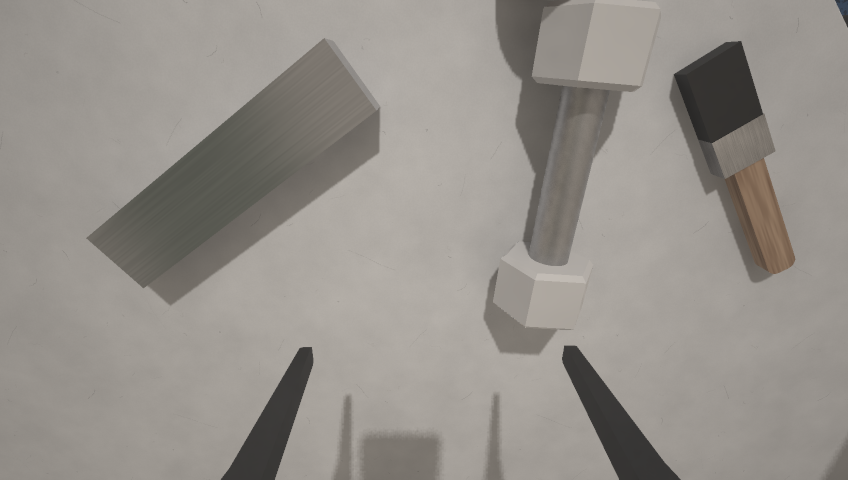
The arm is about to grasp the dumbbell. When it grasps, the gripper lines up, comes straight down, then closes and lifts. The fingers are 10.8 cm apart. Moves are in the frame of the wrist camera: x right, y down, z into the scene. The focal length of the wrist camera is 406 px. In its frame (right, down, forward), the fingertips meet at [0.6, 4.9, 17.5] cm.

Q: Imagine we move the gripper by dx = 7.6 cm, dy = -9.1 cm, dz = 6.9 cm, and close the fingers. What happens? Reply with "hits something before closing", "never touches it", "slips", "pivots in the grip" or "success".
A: success

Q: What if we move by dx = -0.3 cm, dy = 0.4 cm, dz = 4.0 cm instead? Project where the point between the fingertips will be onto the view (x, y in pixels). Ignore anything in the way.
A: [430, 339]

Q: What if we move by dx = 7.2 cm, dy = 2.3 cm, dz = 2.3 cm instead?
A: [584, 387]

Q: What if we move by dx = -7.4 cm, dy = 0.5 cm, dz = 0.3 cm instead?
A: [271, 362]

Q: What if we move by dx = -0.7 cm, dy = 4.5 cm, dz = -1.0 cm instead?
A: [423, 470]

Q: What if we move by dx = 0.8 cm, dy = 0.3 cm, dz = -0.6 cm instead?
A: [458, 364]

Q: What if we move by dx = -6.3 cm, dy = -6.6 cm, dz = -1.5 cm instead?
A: [280, 195]

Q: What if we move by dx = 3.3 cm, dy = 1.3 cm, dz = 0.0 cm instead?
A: [516, 383]

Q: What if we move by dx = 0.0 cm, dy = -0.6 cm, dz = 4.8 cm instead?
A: [435, 318]
